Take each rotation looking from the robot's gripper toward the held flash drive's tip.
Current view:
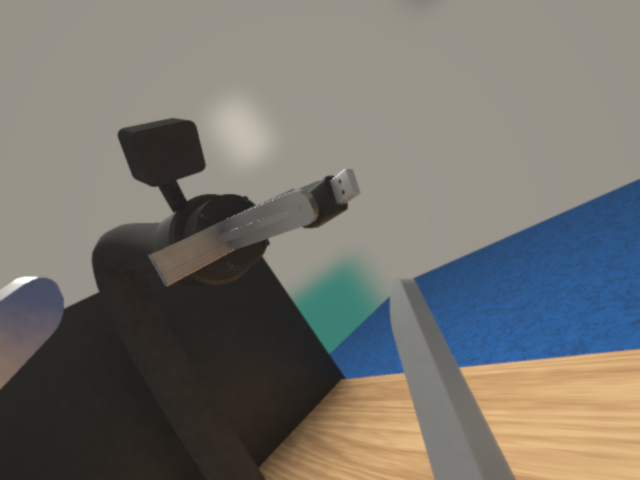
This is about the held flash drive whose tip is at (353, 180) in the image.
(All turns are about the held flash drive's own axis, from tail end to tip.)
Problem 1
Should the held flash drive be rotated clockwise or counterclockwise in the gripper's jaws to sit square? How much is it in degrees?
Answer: 20 degrees clockwise
